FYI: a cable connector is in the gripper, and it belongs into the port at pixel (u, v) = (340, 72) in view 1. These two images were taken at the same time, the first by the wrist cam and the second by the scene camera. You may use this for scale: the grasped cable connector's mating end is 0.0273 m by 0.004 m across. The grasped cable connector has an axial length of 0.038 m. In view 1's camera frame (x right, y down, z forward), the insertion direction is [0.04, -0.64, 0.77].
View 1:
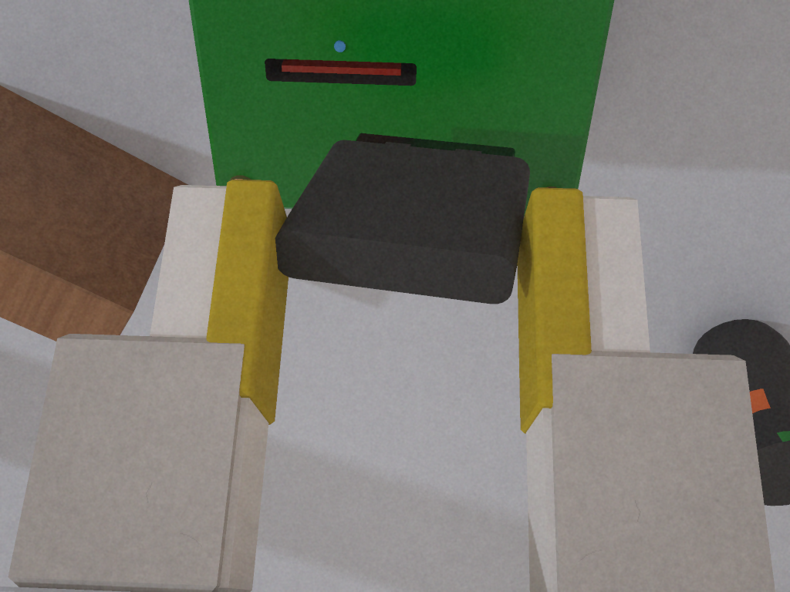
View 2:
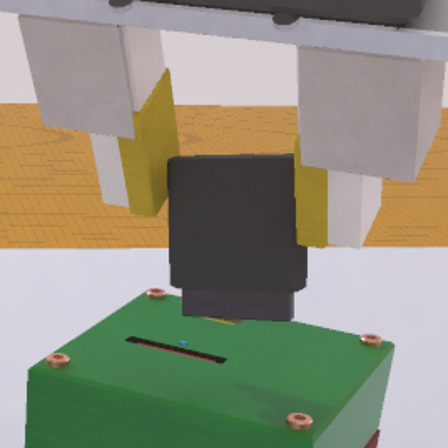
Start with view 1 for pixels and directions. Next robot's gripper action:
Tilt the cable connector's rear end 10 degrees right and 4 degrees away from the camera, pivoting on its leading end. Move the cable connector 18.2 mm left and 5.4 mm toward the camera. Then guide it straight in.

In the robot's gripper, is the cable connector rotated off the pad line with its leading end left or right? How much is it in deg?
Right, 9 degrees

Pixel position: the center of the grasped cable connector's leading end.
[435, 150]

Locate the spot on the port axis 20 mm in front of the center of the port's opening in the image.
[329, 123]

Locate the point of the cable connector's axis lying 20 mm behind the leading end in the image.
[414, 204]

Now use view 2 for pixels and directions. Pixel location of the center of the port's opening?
[175, 349]

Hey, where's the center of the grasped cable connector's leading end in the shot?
[236, 317]

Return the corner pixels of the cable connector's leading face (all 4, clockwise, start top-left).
[181, 316], [187, 313], [294, 318], [289, 322]

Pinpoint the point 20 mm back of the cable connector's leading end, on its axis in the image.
[236, 234]

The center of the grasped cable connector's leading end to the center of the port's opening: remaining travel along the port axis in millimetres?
15.0 mm

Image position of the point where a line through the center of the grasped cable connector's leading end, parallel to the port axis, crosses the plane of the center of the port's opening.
[229, 374]

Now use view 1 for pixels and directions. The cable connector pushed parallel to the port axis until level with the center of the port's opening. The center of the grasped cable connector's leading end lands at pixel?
[435, 110]

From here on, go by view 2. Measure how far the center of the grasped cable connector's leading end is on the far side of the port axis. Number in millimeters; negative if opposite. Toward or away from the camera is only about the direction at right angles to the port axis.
-12.6

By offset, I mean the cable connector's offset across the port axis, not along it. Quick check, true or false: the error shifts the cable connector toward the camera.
True
